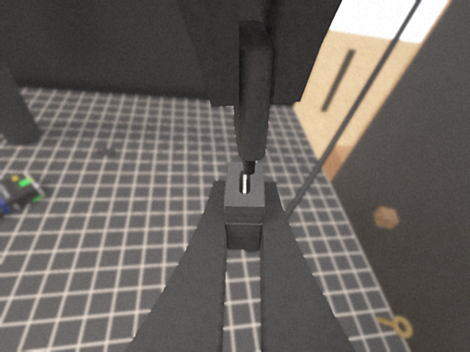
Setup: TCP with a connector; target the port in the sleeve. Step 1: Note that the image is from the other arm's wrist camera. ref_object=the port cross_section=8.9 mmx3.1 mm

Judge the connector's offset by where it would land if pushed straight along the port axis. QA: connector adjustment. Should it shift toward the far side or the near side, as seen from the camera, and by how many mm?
Far side, 3.3 mm
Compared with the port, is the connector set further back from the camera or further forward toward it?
Further forward
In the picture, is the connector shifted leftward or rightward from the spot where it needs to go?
It's shifted rightward.
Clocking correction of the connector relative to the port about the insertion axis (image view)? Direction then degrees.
CW 7.4 deg
